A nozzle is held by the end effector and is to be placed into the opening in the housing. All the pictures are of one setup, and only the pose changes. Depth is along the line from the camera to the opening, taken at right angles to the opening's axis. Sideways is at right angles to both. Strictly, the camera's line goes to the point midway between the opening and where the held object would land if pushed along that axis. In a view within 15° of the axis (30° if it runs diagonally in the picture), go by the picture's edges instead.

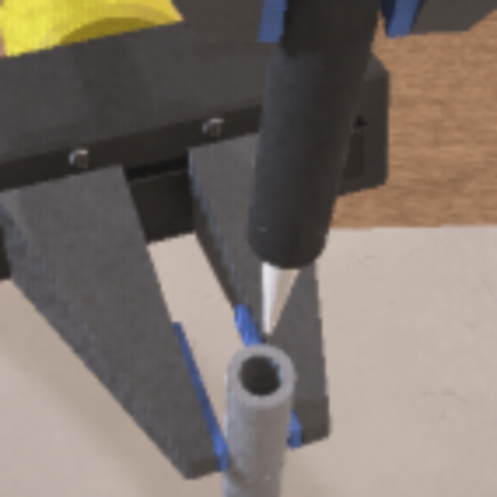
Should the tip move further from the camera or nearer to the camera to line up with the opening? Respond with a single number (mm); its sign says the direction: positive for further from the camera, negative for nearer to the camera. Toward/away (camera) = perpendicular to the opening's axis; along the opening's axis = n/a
4.6

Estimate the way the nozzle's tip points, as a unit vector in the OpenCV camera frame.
[-0.06, 0.70, 0.71]

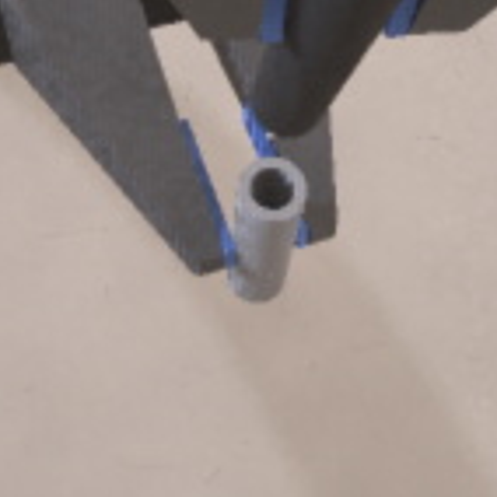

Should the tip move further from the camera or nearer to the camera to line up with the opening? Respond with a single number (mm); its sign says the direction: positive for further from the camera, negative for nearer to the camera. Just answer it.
-7.5

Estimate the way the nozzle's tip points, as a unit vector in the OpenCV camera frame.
[-0.04, 0.30, 0.95]

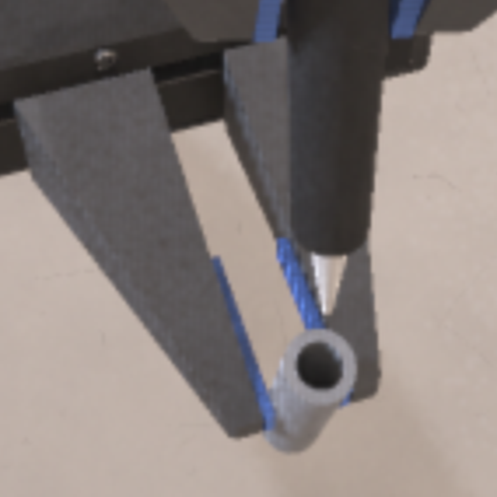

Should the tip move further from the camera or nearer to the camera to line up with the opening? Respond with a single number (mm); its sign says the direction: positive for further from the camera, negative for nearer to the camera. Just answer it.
-5.6

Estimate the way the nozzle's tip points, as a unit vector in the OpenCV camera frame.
[0.06, 0.67, 0.74]

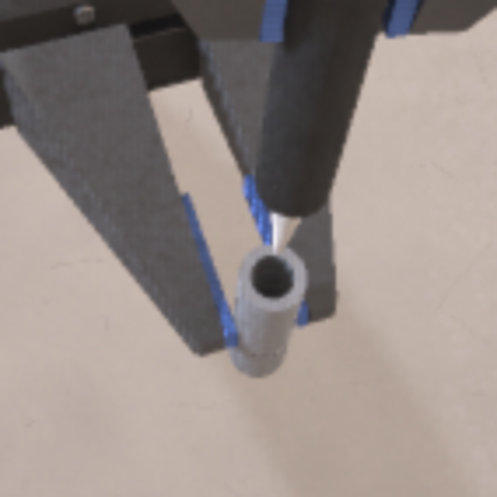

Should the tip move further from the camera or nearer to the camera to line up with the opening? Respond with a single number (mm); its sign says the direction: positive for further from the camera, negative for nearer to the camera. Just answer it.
0.0

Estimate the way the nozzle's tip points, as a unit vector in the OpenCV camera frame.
[-0.03, 0.56, 0.83]

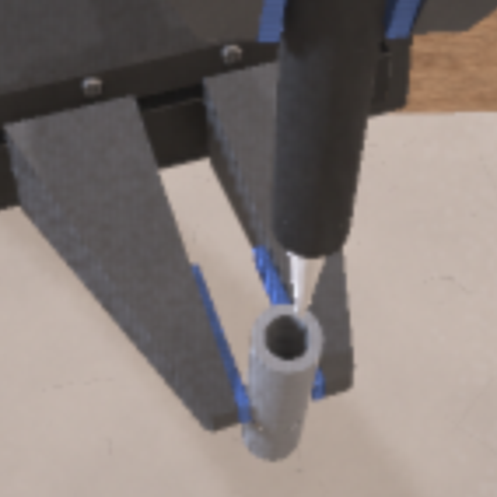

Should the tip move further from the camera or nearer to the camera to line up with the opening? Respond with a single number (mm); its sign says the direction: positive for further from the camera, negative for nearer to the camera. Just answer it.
0.6

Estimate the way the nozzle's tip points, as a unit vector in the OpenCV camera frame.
[0.01, 0.67, 0.74]
